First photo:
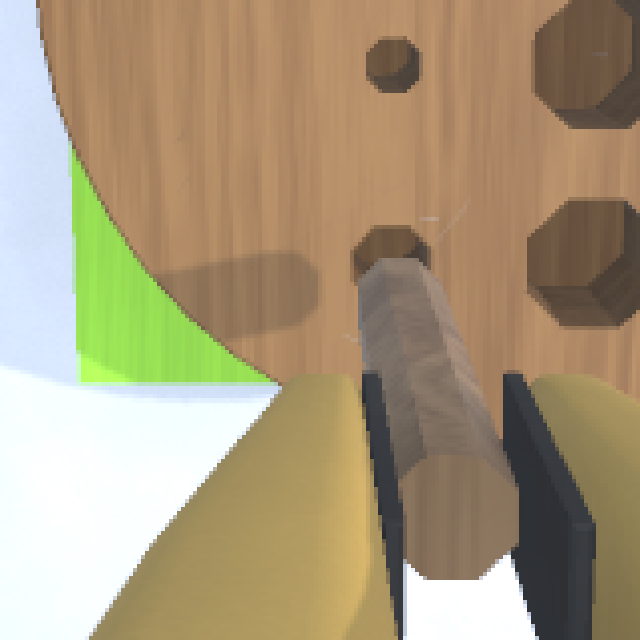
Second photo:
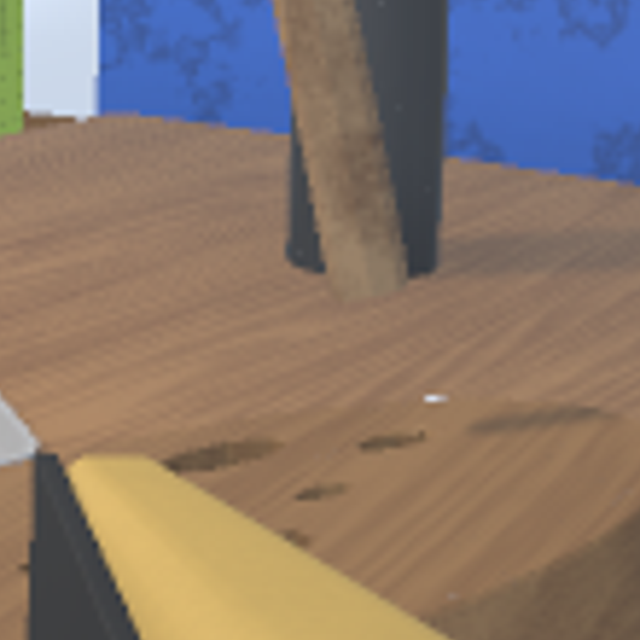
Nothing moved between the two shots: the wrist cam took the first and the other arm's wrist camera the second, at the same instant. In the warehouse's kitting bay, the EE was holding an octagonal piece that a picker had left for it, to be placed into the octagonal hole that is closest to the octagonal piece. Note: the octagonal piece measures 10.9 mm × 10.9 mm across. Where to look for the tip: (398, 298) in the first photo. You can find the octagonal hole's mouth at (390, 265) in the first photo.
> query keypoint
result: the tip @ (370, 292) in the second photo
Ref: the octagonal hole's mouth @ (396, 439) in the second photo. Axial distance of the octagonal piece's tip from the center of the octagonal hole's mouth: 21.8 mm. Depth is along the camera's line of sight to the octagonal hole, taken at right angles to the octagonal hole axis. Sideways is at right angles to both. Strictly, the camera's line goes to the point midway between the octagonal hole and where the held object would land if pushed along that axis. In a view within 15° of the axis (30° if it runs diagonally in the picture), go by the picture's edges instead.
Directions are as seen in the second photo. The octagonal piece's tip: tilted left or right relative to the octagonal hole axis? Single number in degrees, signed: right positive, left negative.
-0.1
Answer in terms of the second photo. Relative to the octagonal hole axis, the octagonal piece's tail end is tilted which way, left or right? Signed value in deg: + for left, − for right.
-0.1
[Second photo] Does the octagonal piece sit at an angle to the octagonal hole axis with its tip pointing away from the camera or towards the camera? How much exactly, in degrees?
0.0°
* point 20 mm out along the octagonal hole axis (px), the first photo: (398, 295)
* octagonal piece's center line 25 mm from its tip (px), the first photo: (409, 344)
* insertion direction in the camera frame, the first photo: [0.10, -0.24, 0.97]
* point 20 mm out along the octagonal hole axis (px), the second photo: (372, 304)
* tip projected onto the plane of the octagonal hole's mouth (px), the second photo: (396, 439)
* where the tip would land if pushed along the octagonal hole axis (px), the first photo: (390, 265)
